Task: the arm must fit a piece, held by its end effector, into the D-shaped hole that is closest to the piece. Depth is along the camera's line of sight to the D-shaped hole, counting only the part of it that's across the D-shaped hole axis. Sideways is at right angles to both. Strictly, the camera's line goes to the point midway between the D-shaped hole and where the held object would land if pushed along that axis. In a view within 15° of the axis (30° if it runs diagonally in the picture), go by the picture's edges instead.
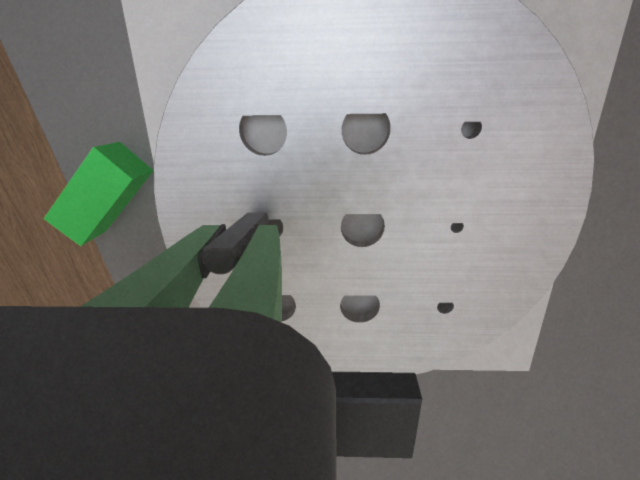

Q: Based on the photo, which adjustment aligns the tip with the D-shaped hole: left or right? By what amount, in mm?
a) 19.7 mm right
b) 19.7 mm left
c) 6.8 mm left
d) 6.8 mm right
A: d

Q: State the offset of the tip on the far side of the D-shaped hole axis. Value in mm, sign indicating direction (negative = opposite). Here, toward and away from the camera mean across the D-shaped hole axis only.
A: -1.9

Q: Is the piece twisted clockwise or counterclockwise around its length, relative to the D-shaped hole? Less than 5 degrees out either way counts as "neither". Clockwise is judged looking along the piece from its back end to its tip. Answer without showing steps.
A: neither

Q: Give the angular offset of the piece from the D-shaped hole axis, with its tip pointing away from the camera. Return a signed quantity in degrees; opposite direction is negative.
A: 7

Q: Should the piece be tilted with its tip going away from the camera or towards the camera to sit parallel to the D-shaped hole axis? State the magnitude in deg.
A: 7 degrees towards

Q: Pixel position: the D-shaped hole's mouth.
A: (270, 227)

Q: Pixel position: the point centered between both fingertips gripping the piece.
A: (241, 233)

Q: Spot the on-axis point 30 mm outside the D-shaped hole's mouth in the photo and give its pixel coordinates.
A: (256, 255)

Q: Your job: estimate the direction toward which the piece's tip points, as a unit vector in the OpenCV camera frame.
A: [0.02, -0.26, 0.97]

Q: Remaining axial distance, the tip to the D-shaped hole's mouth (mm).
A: 3.1 mm

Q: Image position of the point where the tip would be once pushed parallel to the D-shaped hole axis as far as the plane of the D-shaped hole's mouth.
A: (258, 216)
